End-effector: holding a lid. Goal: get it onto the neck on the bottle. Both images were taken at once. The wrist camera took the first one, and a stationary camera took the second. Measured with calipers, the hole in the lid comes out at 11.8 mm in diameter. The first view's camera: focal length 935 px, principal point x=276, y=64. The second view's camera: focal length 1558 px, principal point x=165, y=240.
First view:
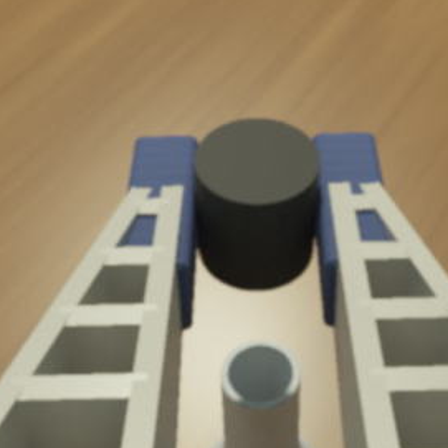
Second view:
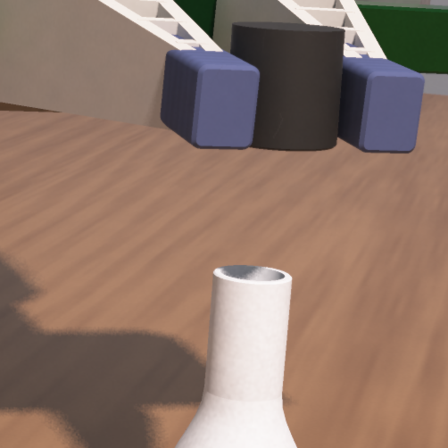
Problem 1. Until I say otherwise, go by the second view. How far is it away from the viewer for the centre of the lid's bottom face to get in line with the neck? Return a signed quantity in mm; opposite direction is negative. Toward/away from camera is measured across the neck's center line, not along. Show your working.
The second view: leading end at x=280, y=143, neck at x=252, y=273
The first view: leading end at x=256, y=247, neck at x=260, y=372
Let g be the gap along the axis, d the offset away from the second view's camera, and s the offset to the right in the second view
s ≈ 2.3 mm
In the second view it looks 17.7 mm out along the axis: 0.98 g + 0.21 d = 17.7
In the first view it looks 15.3 mm out along the axis: 0.57 g - 0.76 d + 0.31 s = 15.3
Solving: g = 19.1 mm, d = -4.9 mm
So: +4.9
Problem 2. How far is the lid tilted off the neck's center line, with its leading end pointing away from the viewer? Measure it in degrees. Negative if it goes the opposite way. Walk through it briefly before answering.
Leading end at x=280, y=143
10 mm back along its center line: x=285, y=68
If it were straight, that would be at x=286, y=68
The difference has a component of 0.0 px toward the viewer
At about 0.64 px/mm, that's 0.0 / 0.64 = 0.0 mm
Its top leans asin(0.0 / 10) = 0° that way
So: 0
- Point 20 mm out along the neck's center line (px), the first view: x=259, y=276
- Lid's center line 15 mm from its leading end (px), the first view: x=257, y=161
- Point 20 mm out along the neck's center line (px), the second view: x=264, y=131
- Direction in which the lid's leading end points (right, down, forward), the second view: [-0.05, 0.98, 0.20]
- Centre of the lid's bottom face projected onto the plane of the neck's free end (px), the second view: x=268, y=282
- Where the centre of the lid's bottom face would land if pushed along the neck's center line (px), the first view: x=257, y=339
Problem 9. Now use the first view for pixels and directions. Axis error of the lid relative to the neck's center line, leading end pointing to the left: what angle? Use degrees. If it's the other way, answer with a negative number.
+1
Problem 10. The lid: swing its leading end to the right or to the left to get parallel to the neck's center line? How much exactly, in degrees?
Right, 1 degree
